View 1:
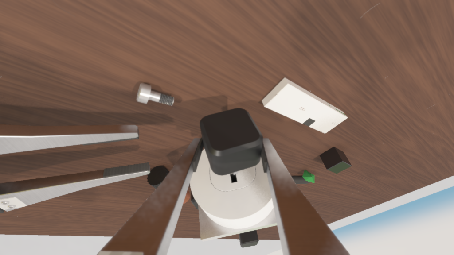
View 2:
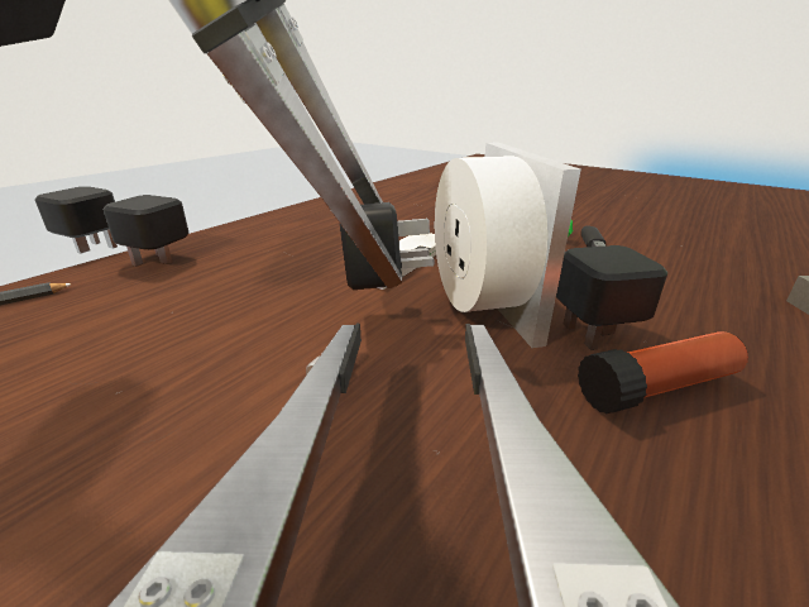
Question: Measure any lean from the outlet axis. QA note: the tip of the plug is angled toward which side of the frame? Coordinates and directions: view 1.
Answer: Left
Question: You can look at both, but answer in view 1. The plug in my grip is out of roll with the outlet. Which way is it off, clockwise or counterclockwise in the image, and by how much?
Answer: Counterclockwise, by 10°.
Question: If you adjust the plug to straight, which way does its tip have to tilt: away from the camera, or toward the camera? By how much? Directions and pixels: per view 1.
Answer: Away from the camera, 3 degrees
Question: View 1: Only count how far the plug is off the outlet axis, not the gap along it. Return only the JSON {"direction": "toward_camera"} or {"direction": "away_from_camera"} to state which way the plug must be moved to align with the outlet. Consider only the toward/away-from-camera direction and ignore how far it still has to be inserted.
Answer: {"direction": "away_from_camera"}
